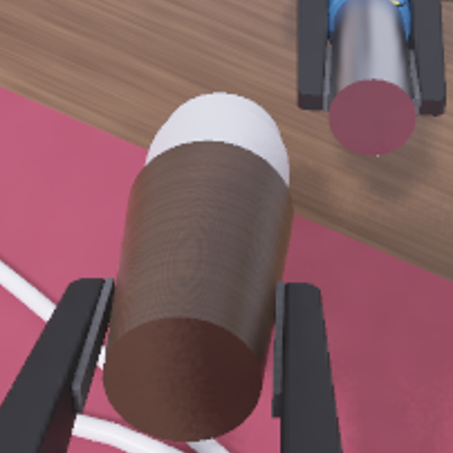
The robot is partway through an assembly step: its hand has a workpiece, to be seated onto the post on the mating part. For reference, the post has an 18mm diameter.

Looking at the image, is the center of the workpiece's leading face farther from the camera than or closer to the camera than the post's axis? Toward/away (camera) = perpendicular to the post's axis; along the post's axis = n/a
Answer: Farther

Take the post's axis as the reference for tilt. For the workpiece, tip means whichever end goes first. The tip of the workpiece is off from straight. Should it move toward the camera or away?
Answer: toward

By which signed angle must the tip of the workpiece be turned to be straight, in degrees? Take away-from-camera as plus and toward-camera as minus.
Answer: -3°

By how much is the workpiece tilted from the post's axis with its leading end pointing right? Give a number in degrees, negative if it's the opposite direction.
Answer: -3

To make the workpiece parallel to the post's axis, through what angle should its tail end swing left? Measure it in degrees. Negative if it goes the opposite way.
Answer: +3
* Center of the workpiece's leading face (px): [221, 147]
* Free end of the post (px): [372, 118]
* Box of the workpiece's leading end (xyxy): [161, 92, 281, 198]
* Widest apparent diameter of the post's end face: 88 px
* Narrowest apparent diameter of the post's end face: 76 px
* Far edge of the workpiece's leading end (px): [218, 198]
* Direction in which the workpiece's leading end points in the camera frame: [0.00, -0.38, 0.92]
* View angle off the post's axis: 29 deg

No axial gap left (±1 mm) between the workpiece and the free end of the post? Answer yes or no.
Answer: Yes
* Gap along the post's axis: 0.9 mm
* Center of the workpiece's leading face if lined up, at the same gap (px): [372, 120]
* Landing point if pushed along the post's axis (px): [222, 144]
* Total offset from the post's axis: 31.9 mm
